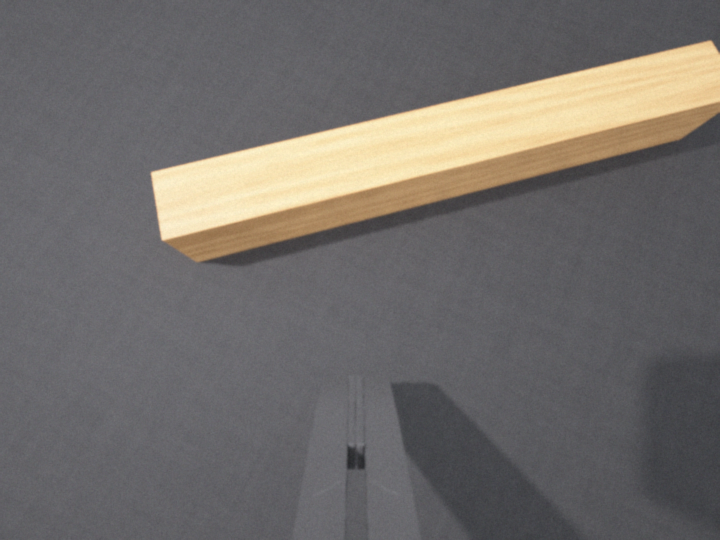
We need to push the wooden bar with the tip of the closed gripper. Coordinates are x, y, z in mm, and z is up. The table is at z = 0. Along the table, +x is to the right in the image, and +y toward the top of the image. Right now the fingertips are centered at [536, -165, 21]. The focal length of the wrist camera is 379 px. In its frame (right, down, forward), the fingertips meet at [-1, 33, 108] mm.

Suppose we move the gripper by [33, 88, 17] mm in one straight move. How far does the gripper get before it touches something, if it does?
All the way

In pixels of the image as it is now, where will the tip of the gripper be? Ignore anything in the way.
[467, 80]

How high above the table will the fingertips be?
37 mm
